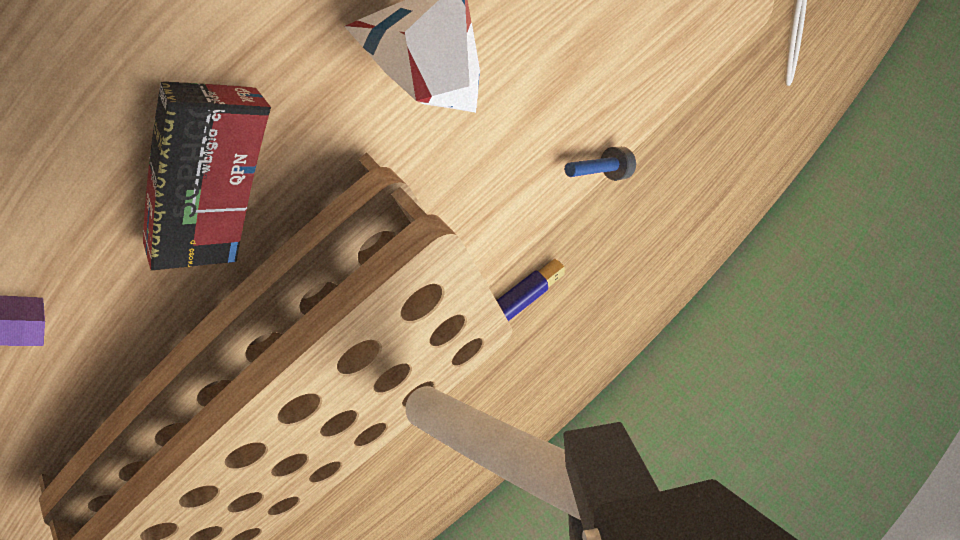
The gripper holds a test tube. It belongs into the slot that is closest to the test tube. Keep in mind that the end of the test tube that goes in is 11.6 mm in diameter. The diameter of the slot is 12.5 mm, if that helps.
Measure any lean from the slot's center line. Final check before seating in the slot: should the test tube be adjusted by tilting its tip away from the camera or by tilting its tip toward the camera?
It should be adjusted by tilting its tip 30° toward the camera.
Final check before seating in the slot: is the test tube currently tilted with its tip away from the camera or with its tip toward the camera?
It is tilted with its tip 30° away from the camera.
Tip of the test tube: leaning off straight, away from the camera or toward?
Away
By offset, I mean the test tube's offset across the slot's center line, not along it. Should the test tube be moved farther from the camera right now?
Yes
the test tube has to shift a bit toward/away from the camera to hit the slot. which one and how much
away, 2 mm
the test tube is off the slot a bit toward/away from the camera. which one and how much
toward, 2 mm
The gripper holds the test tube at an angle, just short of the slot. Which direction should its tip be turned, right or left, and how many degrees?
Right, 15 degrees
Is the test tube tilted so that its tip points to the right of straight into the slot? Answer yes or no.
no
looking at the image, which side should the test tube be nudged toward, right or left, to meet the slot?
left
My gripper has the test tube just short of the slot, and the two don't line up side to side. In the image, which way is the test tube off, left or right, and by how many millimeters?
Right, 2 mm
